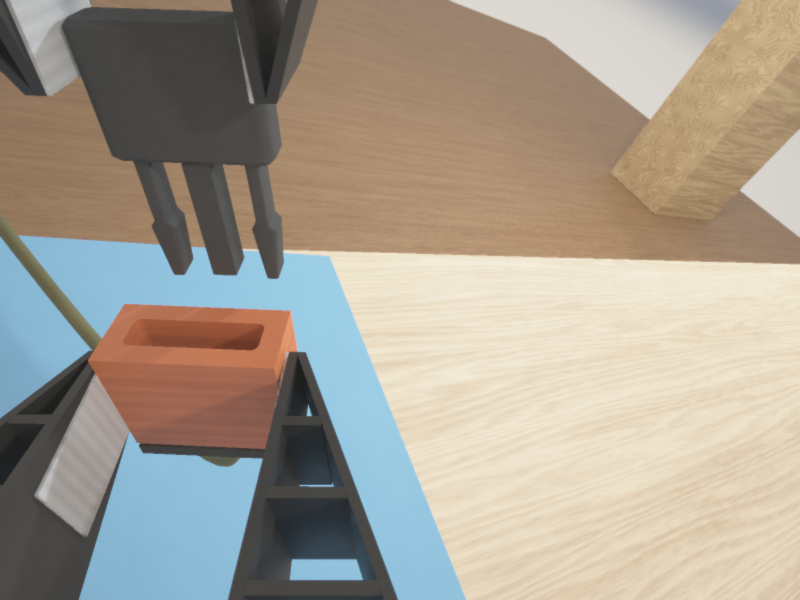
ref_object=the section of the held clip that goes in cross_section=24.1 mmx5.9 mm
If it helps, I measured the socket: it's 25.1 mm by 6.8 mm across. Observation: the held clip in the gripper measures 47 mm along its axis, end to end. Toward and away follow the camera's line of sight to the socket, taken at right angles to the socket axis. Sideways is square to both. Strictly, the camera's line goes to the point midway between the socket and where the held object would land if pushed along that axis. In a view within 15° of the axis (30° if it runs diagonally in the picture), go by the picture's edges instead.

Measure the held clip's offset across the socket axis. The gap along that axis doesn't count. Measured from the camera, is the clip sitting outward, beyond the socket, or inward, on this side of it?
Outward

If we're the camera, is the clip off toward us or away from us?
away from us

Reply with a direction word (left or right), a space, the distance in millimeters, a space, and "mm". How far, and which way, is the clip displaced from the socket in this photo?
right 9.8 mm

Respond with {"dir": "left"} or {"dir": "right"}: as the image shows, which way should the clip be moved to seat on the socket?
{"dir": "left"}
